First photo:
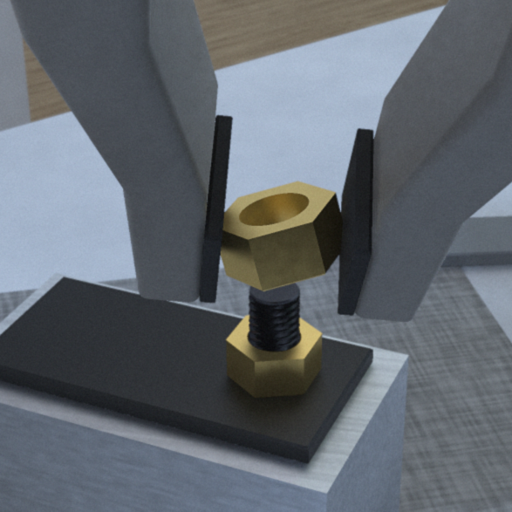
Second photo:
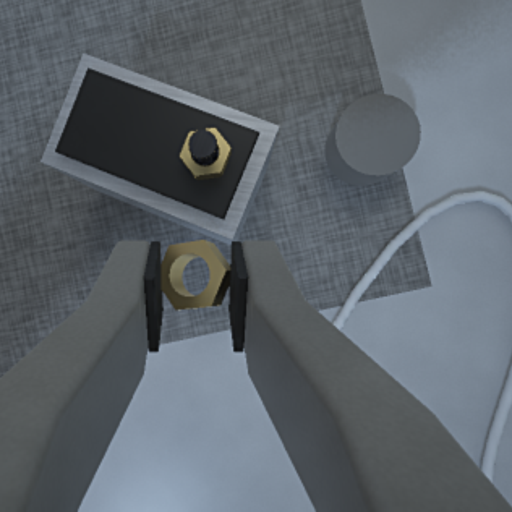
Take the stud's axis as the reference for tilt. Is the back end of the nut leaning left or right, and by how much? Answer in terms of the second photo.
Left, 14°
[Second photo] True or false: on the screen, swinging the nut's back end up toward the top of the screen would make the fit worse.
True
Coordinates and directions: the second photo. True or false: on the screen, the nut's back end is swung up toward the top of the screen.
True
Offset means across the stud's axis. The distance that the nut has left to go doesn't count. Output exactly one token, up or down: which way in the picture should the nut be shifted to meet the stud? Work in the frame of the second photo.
up
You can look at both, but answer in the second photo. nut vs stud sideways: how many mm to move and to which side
2 mm, left
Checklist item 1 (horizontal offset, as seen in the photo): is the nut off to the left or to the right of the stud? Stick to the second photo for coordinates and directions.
Right
